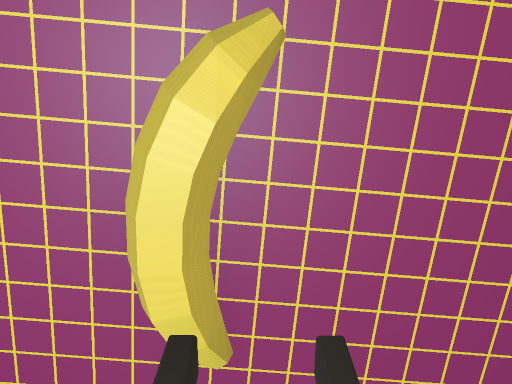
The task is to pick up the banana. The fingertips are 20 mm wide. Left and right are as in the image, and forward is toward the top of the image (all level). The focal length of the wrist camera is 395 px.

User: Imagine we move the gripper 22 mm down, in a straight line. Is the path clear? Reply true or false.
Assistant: false

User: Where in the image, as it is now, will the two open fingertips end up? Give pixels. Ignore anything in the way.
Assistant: [205, 321] and [307, 321]

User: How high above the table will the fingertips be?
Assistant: 11 mm

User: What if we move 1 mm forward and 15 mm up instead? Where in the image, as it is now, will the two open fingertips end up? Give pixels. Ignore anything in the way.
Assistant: [192, 377] and [319, 378]

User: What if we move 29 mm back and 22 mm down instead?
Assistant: [207, 372] and [305, 372]

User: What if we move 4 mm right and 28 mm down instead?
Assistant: [214, 314] and [314, 314]
